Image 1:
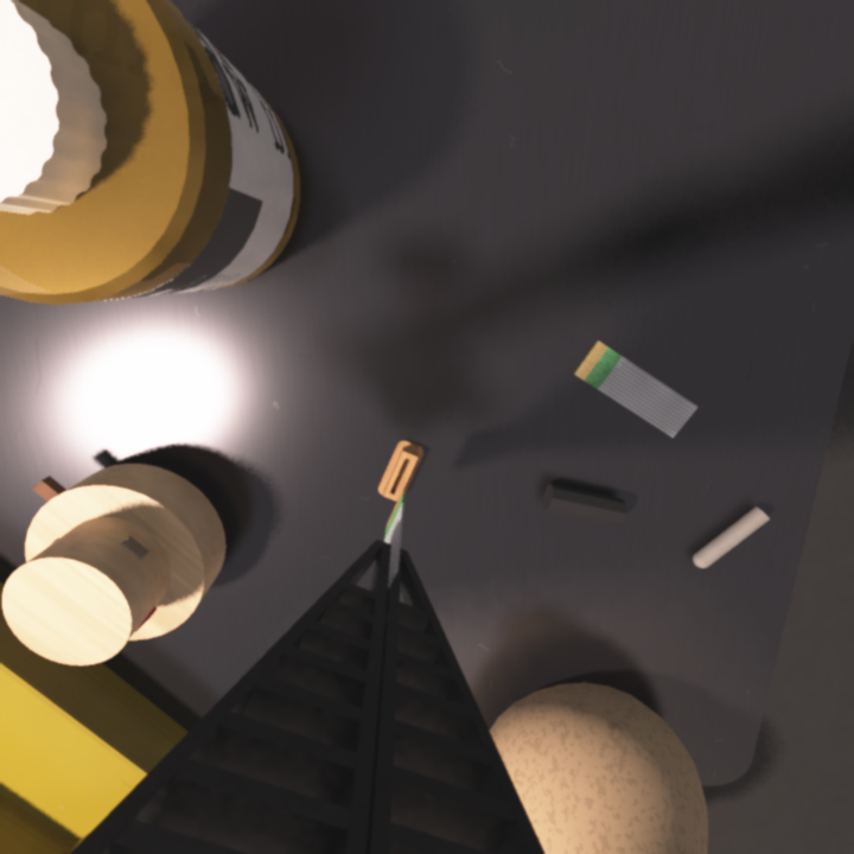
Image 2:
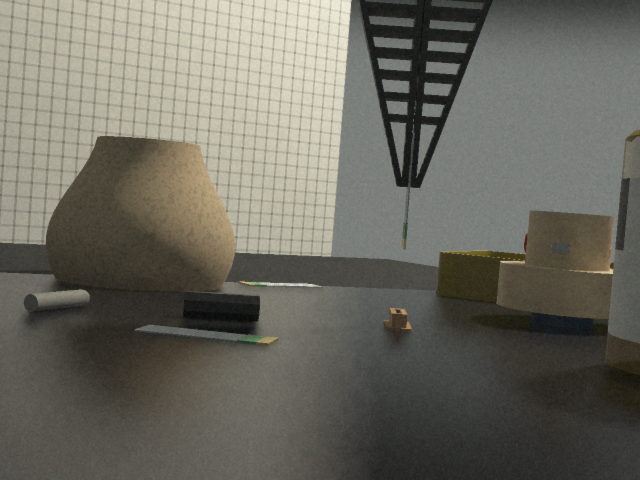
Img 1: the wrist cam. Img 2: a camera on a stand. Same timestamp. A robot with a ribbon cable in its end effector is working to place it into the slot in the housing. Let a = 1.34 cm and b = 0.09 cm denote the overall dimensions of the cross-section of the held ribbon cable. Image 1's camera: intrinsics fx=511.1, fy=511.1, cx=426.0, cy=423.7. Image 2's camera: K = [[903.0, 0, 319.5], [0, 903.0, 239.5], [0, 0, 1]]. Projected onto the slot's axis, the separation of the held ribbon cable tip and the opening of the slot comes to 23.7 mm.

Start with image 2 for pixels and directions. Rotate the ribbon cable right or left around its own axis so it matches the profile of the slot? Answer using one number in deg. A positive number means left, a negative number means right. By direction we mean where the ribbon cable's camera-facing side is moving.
0.0
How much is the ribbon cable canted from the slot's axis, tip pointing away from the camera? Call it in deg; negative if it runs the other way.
0.0
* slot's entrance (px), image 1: [400, 476]
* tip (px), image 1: [396, 507]
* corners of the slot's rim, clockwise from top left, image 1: [405, 458], [410, 460], [394, 494], [389, 493]
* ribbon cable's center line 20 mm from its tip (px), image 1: [392, 540]
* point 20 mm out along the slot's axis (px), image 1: [397, 501]
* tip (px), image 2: [403, 248]
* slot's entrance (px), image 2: [398, 311]
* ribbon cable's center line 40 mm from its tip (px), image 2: [412, 143]
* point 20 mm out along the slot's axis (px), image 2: [402, 258]
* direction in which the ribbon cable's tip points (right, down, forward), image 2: [-0.08, 1.00, 0.04]
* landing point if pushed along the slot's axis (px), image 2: [398, 311]
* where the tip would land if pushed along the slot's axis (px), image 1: [400, 476]
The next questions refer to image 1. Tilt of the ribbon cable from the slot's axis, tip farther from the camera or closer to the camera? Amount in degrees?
0.0 degrees
